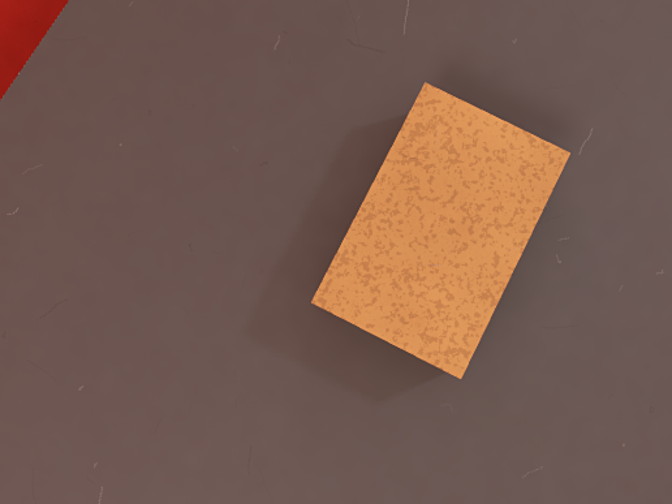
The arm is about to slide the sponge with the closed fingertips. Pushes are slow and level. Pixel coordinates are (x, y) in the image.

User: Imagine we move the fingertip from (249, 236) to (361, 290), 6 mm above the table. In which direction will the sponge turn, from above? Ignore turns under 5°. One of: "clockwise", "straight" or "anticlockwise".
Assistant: anticlockwise
